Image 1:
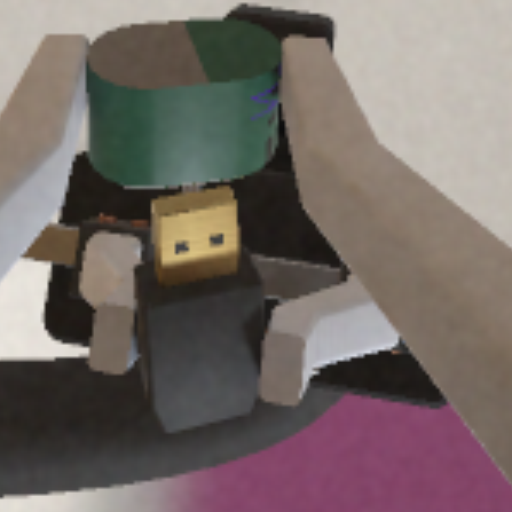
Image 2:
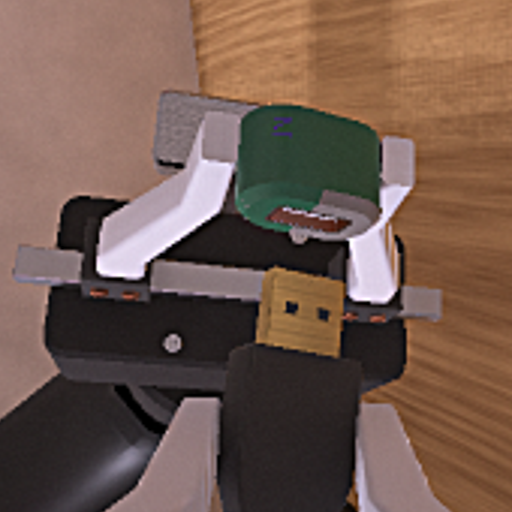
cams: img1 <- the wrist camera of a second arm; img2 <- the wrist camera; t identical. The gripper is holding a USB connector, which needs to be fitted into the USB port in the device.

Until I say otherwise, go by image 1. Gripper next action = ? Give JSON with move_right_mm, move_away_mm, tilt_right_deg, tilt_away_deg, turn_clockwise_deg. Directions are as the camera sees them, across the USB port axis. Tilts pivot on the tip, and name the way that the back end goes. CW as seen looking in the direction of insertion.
{"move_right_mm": -1.9, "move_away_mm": -6.1, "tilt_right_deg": -4, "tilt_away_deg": 7, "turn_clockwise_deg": -1}
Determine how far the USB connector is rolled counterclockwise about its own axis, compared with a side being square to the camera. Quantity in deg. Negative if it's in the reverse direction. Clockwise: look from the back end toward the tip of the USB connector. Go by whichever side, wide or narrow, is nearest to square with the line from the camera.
-12.4
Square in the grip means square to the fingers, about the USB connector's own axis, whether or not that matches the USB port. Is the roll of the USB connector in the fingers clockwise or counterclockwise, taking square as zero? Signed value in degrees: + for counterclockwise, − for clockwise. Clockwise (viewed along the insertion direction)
-24.9
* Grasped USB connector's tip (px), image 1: (194, 200)
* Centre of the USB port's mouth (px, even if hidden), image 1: (182, 155)
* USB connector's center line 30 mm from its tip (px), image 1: (201, 373)
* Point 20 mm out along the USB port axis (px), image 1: (178, 272)
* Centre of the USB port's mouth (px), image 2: (309, 220)
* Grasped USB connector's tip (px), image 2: (304, 277)
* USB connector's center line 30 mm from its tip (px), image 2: (283, 480)
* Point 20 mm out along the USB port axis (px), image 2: (308, 336)
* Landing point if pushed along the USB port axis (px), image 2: (305, 203)
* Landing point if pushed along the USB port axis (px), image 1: (196, 128)
